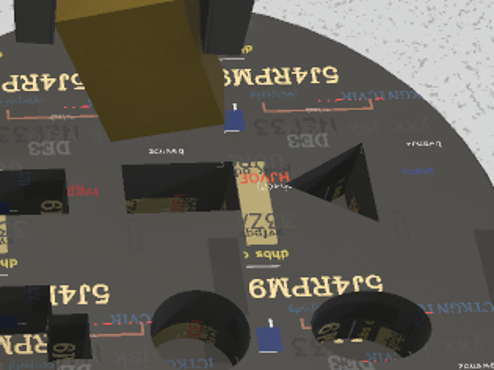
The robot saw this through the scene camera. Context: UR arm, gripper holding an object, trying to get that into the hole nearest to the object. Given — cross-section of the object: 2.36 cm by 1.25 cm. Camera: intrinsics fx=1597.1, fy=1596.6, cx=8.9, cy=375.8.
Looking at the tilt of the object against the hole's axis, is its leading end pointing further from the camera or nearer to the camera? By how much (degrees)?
Further, 7°
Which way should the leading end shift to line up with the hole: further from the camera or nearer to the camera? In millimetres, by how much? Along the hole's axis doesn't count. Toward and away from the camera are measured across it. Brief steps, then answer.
Leading end at (167, 107), hole at (180, 187)
Gap along the axis ≈ 19.3 mm
Pushed straight in, it lands at (157, 167)
Its miss has a component of 16.2 px further from the camera
Scale that way ≈ 3.73 px/mm
Offset = 16.2 / 3.73 = 4.3 mm
Answer: Nearer, 4.3 mm
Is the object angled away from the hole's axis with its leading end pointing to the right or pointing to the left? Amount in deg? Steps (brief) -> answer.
Leading end at (167, 107)
30 mm back along its center line: (128, 14)
If it were straight, that would be at (184, 2)
The difference has a component of 53.6 px to the left
At about 5.36 px/mm, that's 53.6 / 5.36 = 10.0 mm
Its back end leans asin(10.0 / 30) = 19° that way, so its leading end points to the right
Answer: Right, 19°
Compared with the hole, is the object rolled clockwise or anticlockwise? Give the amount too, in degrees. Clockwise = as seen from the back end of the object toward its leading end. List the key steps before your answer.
Across its leading end, its midline runs from (111, 117) to (224, 98)
Matched to the hole, that would run from (111, 122) to (224, 93)
So it's rolled about 7° clockwise
Answer: Clockwise, 7°
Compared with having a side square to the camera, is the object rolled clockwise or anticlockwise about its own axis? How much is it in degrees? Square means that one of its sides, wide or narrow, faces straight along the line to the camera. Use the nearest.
Clockwise, 18°
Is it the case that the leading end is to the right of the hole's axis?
No
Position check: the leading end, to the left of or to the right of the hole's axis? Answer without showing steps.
Left
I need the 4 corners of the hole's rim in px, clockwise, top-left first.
(121, 164), (232, 161), (240, 210), (126, 213)
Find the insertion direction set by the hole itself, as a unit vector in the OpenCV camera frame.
[-0.03, 0.51, 0.86]
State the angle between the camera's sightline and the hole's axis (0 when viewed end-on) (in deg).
38°
